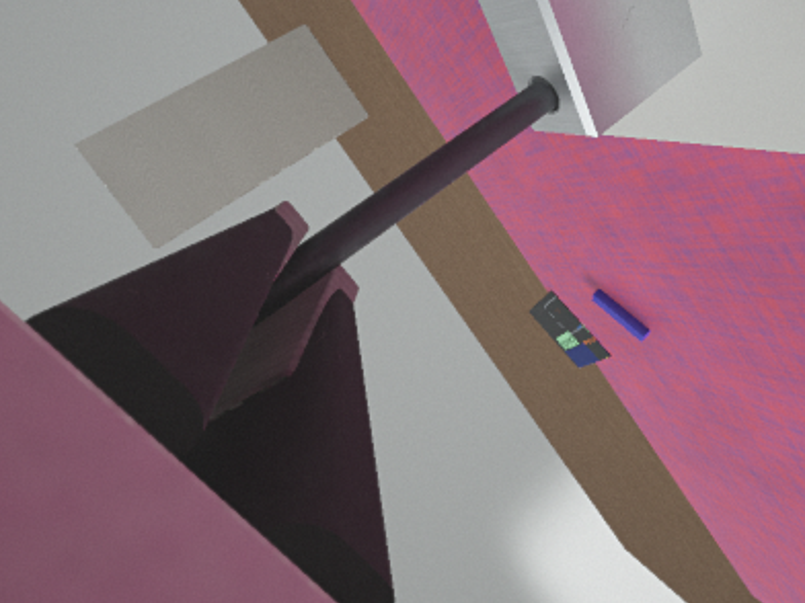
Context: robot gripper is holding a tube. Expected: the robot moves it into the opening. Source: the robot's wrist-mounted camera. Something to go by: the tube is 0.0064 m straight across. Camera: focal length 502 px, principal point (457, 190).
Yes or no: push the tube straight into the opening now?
Yes. It's lined up and straight, so guide it straight in.
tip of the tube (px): (543, 95)
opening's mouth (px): (543, 95)
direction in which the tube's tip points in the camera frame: [0.76, -0.56, 0.33]
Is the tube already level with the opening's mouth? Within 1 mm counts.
yes
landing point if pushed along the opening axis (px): (543, 95)
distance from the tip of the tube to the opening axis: 0.2 mm
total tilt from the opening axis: 0°
